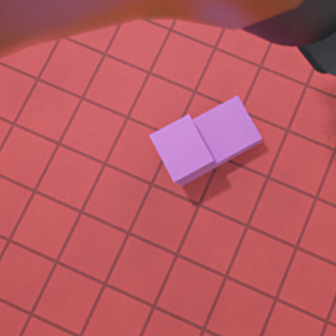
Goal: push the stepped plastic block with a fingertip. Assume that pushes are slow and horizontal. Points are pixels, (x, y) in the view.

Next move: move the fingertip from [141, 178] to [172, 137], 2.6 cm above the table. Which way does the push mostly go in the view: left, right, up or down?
up

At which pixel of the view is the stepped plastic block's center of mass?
[201, 143]

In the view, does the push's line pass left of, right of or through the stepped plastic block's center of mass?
Left of it

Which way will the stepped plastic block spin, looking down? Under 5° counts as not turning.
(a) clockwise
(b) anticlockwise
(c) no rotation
a
